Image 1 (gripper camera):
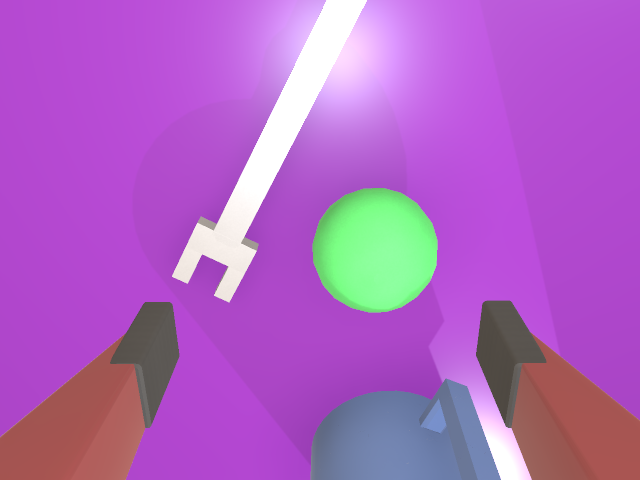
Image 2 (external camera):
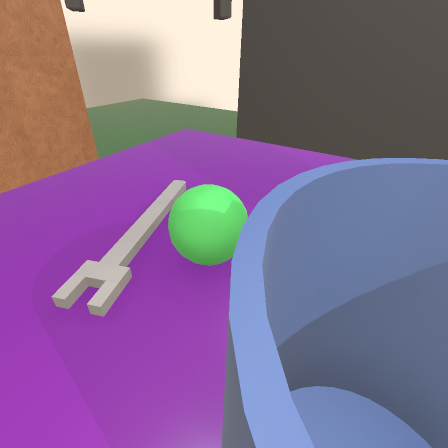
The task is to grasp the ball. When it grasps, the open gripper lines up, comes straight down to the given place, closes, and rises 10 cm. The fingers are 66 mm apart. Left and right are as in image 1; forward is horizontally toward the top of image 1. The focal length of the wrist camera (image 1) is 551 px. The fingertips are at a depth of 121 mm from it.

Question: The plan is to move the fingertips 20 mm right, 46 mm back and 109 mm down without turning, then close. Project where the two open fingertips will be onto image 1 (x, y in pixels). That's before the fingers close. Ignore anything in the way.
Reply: (295, 281) and (447, 281)

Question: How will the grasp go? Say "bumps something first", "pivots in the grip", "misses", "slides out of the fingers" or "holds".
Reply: holds

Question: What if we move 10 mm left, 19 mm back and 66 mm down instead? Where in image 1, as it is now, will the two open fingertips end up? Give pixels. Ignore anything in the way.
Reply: (200, 271) and (393, 270)

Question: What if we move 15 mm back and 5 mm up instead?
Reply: (177, 397) and (475, 397)

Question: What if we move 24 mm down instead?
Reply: (199, 279) and (455, 278)
